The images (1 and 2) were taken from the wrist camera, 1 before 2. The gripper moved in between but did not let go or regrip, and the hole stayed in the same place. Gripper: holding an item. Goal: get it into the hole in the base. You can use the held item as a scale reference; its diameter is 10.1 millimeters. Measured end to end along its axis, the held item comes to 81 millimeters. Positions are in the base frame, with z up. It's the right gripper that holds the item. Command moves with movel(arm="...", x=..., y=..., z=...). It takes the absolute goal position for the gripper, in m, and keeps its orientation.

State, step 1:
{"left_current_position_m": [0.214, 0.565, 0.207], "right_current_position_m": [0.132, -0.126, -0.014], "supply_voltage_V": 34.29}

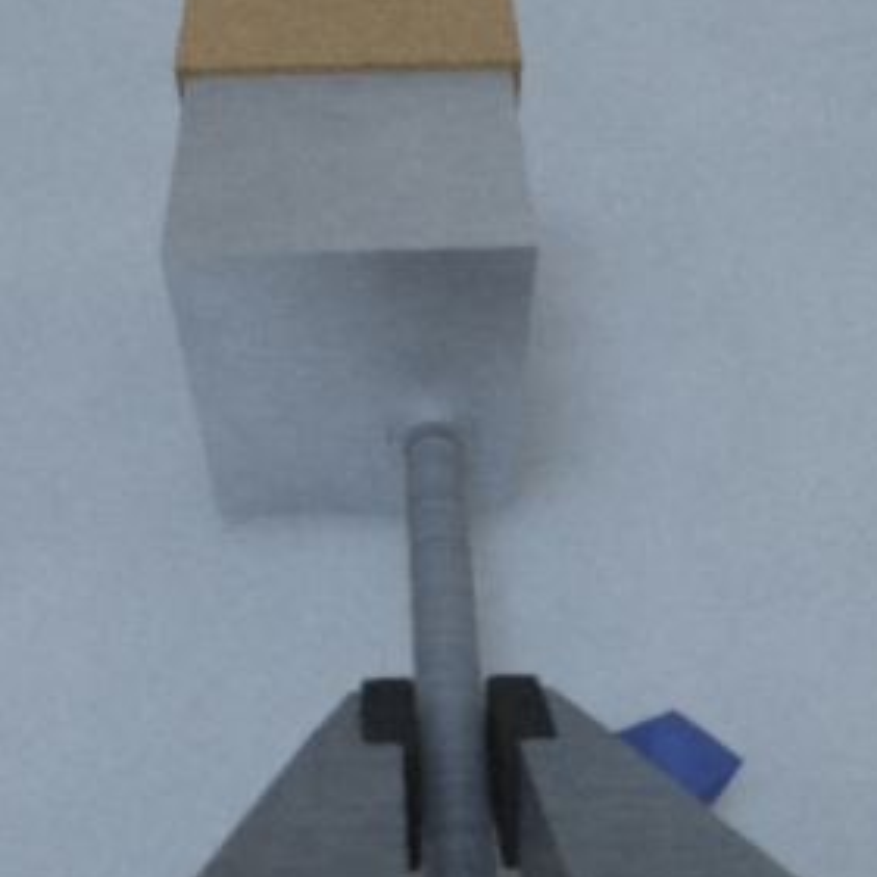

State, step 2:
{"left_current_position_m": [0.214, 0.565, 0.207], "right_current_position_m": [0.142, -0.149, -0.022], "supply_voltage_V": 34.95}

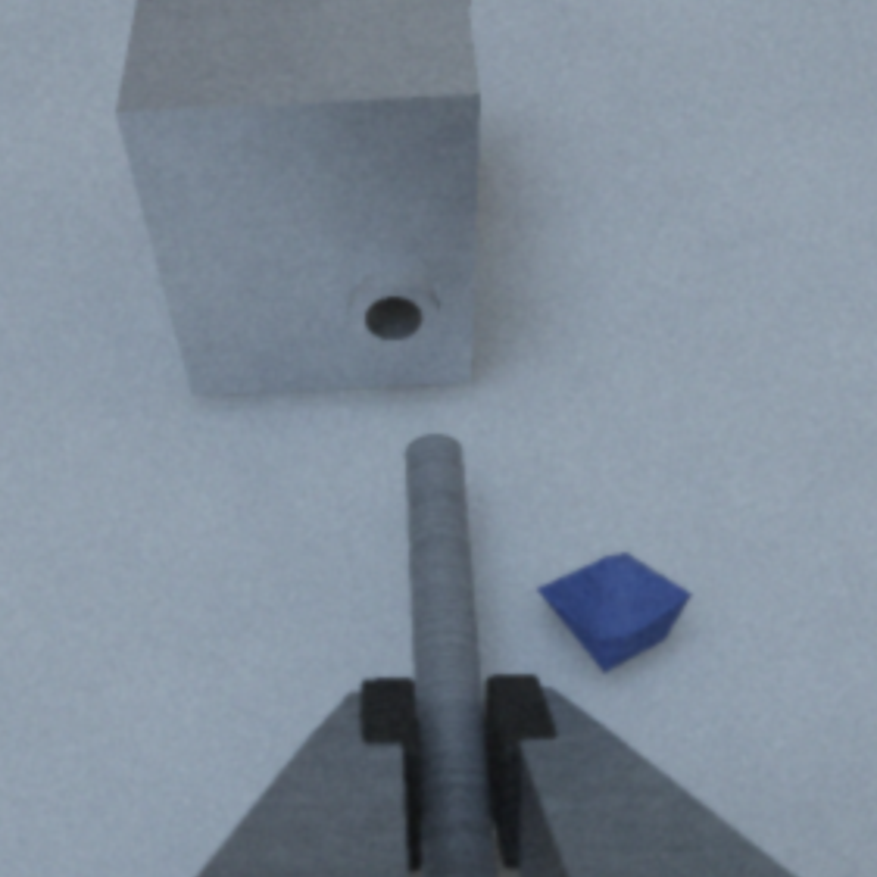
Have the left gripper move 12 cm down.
movel(arm="left", x=0.214, y=0.565, z=0.087)

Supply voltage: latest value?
34.95 V
